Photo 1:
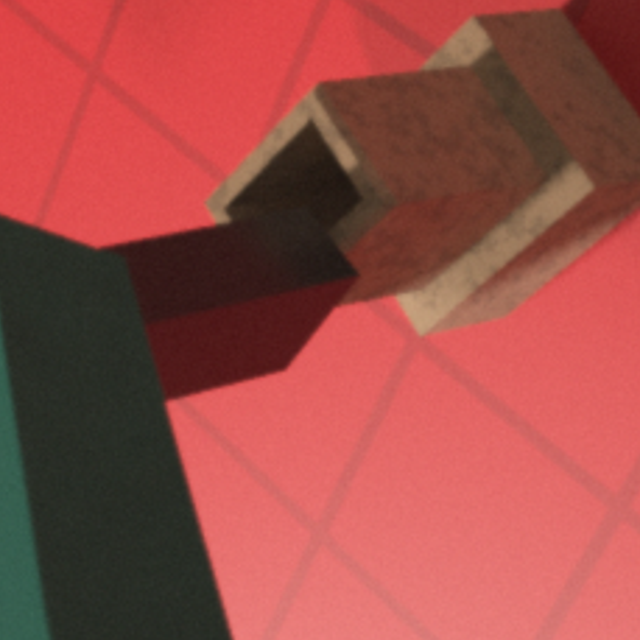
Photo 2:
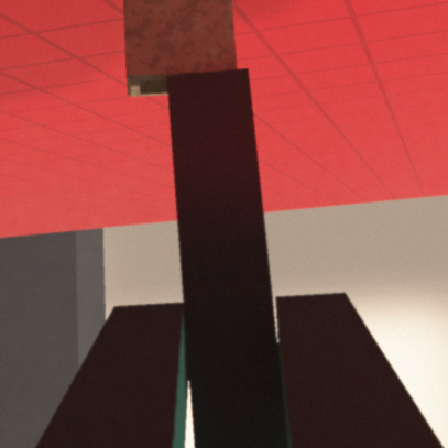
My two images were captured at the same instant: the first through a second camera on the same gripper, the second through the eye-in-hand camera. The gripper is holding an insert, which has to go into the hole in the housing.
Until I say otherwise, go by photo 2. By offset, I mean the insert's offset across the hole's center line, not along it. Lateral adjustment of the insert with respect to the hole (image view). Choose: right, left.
Left
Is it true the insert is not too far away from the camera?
Yes
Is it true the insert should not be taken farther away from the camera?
No
